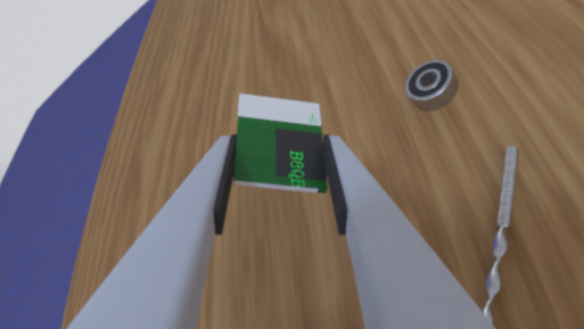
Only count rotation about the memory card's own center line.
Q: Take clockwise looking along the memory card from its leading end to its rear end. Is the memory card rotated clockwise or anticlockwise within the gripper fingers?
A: Anticlockwise
